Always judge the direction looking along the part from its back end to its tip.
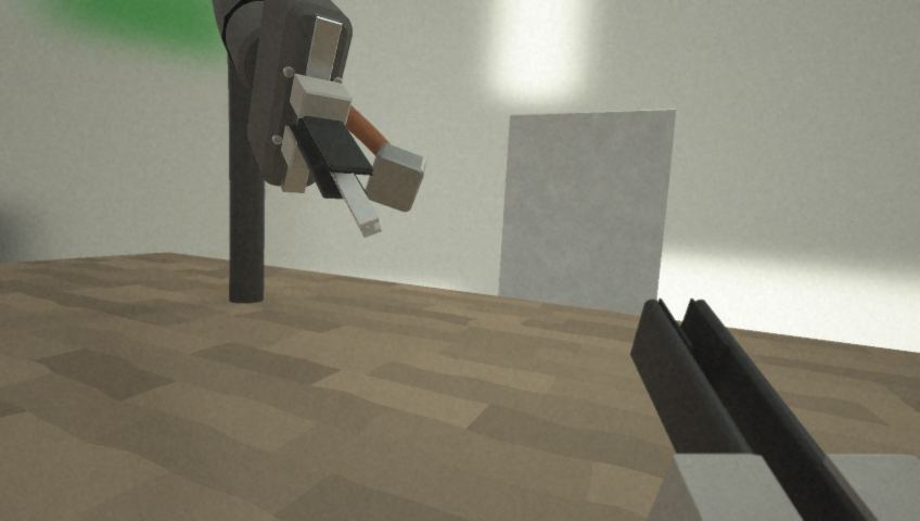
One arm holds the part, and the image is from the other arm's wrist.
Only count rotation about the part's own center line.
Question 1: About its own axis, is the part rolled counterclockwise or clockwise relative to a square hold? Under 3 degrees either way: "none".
Clockwise
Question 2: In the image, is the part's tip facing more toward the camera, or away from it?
Toward
